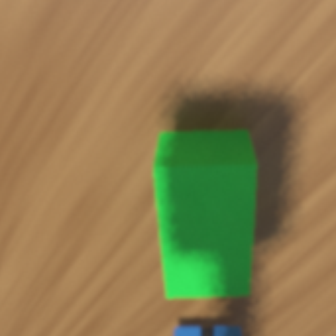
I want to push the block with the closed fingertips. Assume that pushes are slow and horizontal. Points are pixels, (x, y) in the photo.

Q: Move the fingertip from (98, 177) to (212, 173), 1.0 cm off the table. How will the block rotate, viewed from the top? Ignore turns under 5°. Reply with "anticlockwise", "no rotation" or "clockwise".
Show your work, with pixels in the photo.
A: In the photo, it goes mostly right.
The center of mass is at (205, 216).
The push's line passes above the center of mass.
Pushing right, above the center of mass, turns it clockwise.
Answer: clockwise
